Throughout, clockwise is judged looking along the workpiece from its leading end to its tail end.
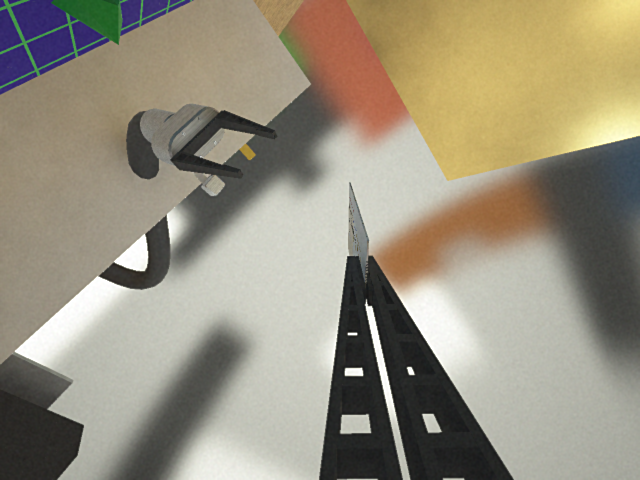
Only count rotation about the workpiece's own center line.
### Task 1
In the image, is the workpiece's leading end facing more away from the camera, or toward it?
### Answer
Away
